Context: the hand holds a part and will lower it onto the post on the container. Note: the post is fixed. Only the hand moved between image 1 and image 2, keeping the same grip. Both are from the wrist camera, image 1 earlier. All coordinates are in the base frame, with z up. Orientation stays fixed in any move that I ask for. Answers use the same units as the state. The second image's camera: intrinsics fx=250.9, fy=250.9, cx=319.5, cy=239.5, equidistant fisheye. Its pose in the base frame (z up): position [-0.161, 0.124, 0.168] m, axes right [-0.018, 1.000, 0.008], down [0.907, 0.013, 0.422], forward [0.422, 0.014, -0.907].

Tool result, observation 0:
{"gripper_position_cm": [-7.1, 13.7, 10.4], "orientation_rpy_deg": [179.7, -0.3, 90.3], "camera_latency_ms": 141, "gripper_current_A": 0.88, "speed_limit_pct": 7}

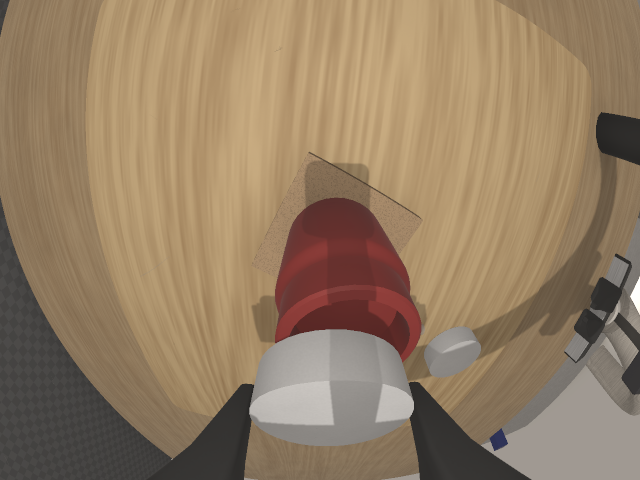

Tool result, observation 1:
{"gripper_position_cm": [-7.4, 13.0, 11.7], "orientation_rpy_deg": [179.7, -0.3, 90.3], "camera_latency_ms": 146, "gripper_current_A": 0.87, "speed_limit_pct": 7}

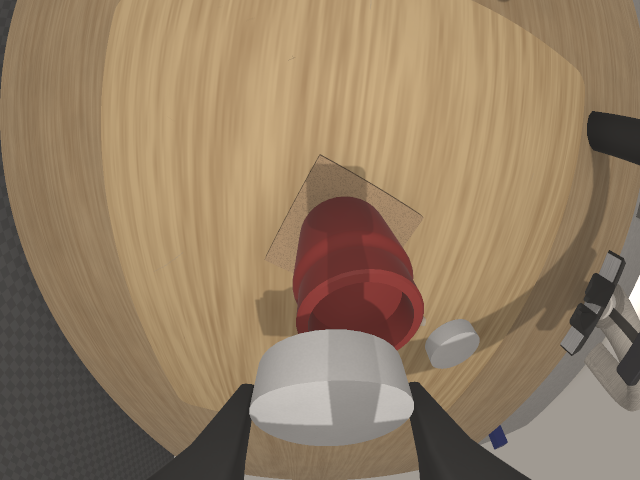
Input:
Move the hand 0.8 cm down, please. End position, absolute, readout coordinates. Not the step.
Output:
[-7.4, 13.0, 10.9]

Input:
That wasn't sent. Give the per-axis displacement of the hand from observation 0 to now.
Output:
[-0.3, -0.7, 1.3]

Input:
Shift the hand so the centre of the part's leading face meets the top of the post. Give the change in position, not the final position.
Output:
[-1.6, 1.3, -1.5]

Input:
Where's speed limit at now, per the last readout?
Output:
7%
